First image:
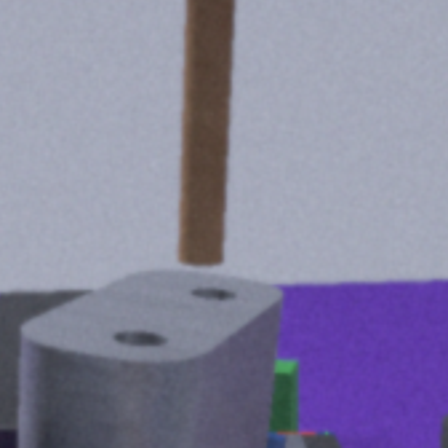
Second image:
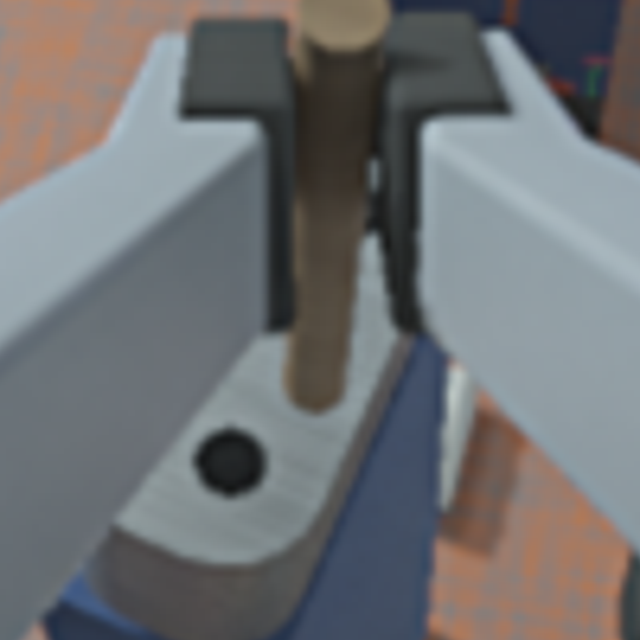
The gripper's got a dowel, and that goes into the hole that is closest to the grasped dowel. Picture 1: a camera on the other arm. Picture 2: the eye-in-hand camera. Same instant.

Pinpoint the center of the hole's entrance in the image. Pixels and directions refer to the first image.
(140, 338)
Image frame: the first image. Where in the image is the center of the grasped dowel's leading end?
(200, 261)
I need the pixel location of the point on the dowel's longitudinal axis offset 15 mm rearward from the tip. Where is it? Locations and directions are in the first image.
(205, 145)
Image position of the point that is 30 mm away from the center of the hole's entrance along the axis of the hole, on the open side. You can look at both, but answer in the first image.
(156, 103)
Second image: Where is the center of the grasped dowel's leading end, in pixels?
(314, 384)
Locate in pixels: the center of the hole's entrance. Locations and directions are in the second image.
(230, 461)
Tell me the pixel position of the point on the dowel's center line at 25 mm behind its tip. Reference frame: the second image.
(323, 268)
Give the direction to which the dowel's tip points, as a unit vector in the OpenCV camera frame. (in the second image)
[0.00, 0.52, 0.85]
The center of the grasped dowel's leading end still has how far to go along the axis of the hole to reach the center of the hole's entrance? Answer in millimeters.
10.0 mm
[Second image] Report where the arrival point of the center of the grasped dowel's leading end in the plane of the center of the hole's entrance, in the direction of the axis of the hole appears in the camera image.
(307, 427)
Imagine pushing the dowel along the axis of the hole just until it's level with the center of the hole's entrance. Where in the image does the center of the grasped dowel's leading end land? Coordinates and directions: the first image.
(194, 334)
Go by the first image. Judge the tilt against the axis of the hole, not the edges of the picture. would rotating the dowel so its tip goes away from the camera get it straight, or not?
no
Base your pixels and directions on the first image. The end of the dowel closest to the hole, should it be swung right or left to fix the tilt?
It should be swung left.
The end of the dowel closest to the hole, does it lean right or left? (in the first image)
It leans right.
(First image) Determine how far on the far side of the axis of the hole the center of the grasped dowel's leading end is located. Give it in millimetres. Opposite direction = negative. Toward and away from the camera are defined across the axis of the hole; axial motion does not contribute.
+4.3
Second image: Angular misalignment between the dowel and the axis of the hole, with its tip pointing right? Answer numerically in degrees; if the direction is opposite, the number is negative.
+2.4
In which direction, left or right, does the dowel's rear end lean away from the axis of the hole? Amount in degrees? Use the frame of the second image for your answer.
2.4 degrees left
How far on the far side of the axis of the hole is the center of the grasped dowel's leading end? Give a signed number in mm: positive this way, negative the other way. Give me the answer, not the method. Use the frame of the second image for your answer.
+4.8
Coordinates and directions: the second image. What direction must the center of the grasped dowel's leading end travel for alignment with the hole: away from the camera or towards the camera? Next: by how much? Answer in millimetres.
4.8 mm towards
